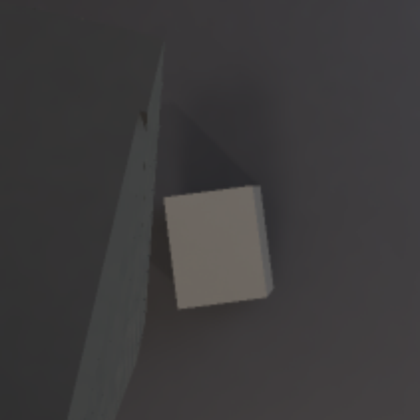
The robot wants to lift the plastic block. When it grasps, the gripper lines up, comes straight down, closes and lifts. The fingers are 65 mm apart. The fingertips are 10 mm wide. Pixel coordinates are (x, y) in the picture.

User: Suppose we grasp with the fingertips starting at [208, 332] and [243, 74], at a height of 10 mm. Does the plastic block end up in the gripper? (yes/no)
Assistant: yes
